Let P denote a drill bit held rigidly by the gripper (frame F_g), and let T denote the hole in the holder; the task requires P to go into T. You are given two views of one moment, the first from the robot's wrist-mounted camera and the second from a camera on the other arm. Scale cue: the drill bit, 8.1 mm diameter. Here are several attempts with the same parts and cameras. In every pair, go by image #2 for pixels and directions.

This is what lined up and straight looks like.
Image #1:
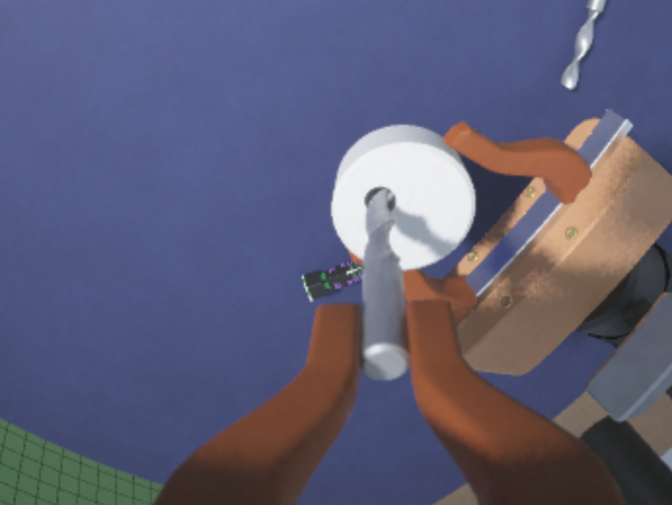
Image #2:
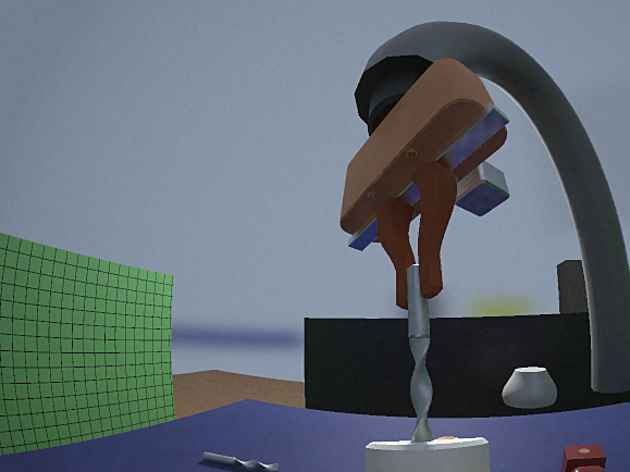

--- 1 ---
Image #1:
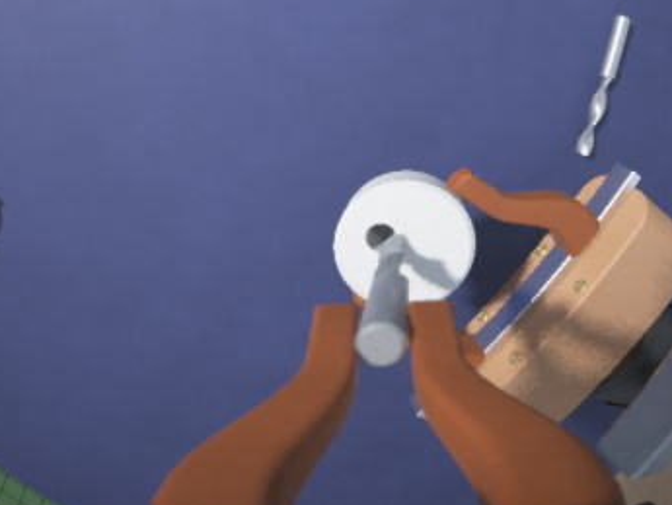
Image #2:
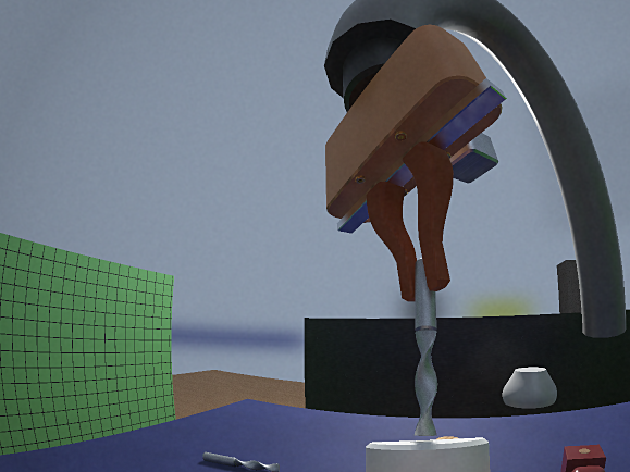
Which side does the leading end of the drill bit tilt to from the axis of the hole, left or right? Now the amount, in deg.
Left, 2°

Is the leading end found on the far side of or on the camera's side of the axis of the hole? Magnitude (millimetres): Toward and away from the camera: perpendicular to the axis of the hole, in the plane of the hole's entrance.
Camera's side, 4.6 mm

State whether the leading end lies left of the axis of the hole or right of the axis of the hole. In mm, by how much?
Right, 1.1 mm

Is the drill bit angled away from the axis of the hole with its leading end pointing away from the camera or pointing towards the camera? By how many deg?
Towards, 2°
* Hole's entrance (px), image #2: (422, 441)
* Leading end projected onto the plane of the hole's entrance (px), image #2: (425, 441)
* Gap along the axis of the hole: 2.1 mm

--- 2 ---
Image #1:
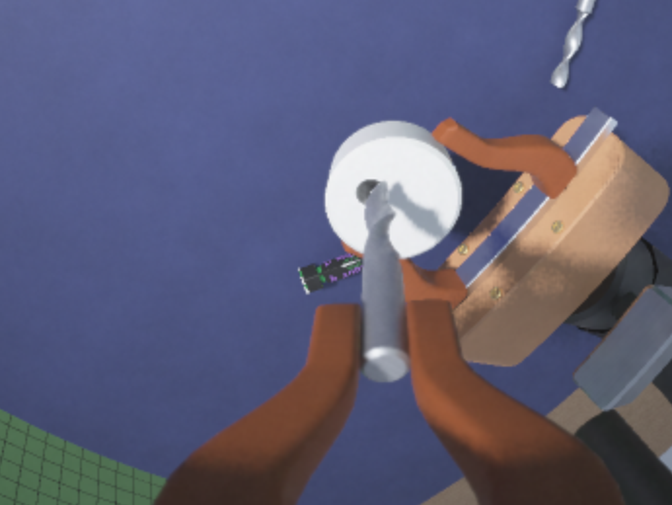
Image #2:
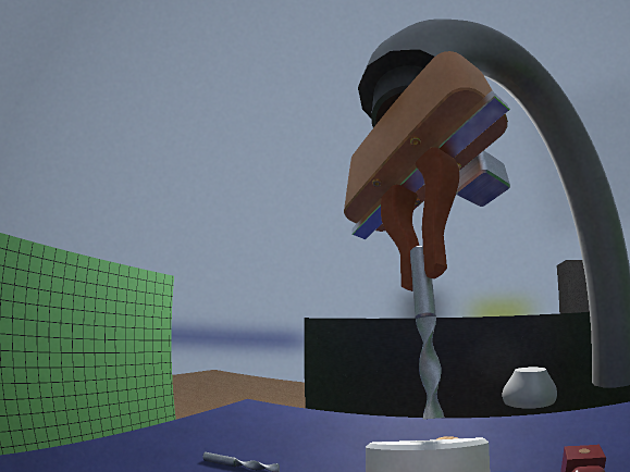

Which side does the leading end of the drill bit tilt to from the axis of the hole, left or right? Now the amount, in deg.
Right, 2°

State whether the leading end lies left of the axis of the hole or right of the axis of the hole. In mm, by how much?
Right, 4.0 mm

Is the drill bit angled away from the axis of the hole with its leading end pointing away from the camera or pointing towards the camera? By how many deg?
Away, 2°
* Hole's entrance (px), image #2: (422, 441)
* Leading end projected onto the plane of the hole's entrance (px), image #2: (434, 440)
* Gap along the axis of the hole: 8.2 mm

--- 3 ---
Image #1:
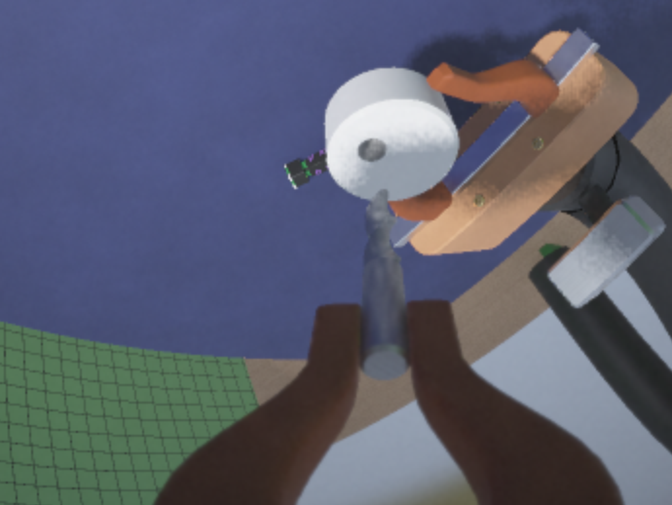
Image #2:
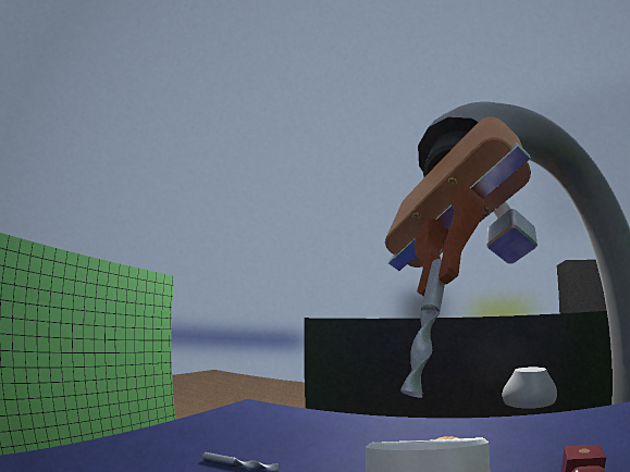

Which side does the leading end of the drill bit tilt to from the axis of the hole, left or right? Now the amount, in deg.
Left, 13°

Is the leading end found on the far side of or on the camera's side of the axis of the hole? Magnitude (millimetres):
Camera's side, 3.0 mm

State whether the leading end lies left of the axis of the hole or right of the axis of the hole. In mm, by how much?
Left, 3.5 mm

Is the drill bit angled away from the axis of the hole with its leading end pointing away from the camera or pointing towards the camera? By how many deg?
Towards, 18°
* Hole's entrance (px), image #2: (422, 441)
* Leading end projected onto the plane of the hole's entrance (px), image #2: (412, 442)
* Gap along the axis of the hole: 17.0 mm

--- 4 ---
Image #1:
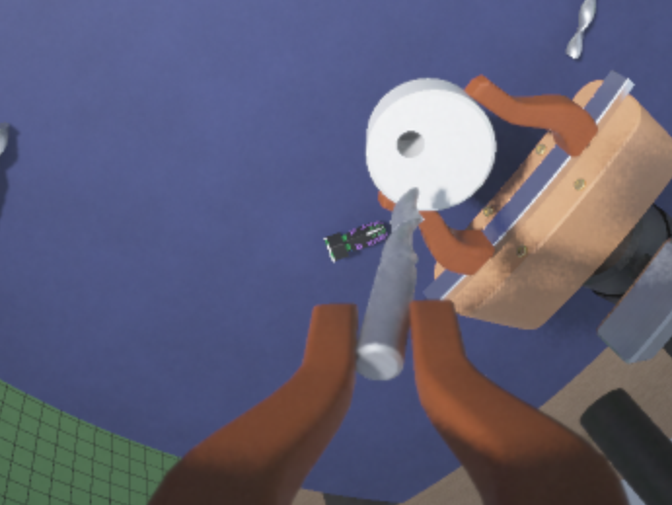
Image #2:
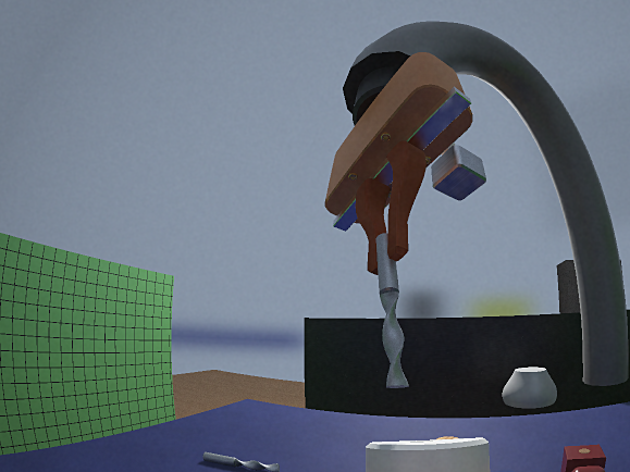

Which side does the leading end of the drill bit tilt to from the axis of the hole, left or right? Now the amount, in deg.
Right, 5°

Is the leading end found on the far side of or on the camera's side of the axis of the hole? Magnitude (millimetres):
Camera's side, 4.6 mm

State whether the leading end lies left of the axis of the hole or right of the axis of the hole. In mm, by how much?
Left, 8.3 mm

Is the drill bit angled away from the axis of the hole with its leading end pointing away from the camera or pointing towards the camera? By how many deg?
Towards, 6°
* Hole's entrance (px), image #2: (422, 441)
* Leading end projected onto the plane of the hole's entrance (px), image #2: (398, 442)
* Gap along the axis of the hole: 19.5 mm

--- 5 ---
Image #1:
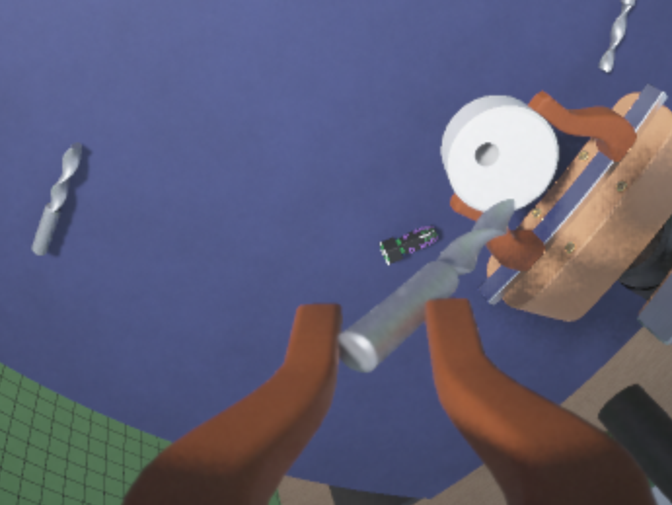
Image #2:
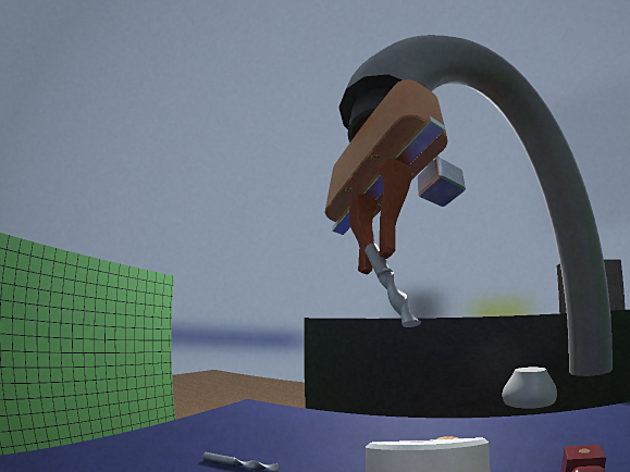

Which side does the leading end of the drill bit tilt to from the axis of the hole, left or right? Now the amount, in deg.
Right, 19°

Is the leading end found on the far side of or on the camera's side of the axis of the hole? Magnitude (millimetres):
Far side, 2.9 mm

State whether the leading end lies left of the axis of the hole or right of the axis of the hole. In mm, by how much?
Left, 2.8 mm

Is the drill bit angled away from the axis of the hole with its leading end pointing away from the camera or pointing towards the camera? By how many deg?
Towards, 28°
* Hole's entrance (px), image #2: (422, 441)
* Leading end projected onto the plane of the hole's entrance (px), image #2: (414, 441)
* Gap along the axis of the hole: 45.7 mm
